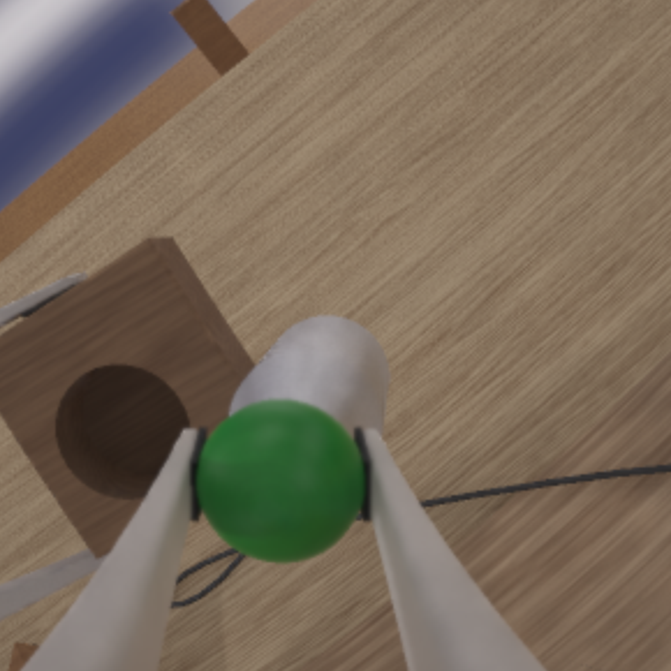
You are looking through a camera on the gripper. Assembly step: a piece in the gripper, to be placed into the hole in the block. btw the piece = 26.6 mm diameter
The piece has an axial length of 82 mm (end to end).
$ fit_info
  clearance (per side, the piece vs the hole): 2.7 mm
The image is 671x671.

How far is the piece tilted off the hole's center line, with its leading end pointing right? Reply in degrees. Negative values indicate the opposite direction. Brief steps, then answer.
Leading end at (328, 375)
50 mm back along its center line: (298, 441)
If it were straight, that would be at (326, 422)
The difference has a component of 27.6 px left
At about 6.16 px/mm, that's 27.6 / 6.16 = 4.5 mm
Its rear end leans asin(4.5 / 50) = 5° that way, so its leading end points right
Answer: +5
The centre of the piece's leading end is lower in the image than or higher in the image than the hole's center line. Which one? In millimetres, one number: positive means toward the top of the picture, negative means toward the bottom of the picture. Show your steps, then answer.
Leading end at (328, 375), hole at (122, 432)
Gap along the axis ≈ 6.0 mm
Pushed straight in, it lands at (328, 371)
Its miss has a component of 66.6 px toward the top of the picture
Scale that way ≈ 4.34 px/mm
Offset = 66.6 / 4.34 = 15.3 mm
Answer: +15.3
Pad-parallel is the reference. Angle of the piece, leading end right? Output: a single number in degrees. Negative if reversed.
+8
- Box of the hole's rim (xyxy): [55, 364, 191, 498]
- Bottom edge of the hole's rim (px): (124, 499)
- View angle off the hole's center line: 18 degrees
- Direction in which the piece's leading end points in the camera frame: [0.08, 0.04, 1.00]
